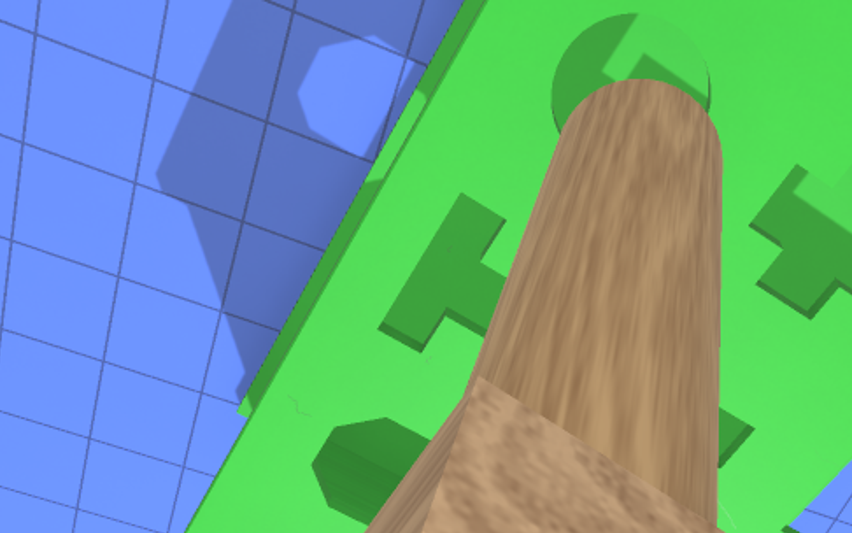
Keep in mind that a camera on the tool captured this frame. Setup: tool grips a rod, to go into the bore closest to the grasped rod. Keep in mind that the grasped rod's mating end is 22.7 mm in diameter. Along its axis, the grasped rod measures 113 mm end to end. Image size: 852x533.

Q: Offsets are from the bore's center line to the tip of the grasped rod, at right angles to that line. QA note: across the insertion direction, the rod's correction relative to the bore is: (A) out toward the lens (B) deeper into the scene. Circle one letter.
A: B
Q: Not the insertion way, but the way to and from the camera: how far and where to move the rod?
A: 1 mm farther from the camera
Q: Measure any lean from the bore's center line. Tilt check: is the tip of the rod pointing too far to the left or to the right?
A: right
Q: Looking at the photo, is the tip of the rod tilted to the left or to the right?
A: To the right.
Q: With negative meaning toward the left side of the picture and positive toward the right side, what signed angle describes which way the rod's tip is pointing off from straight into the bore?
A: +6.8°
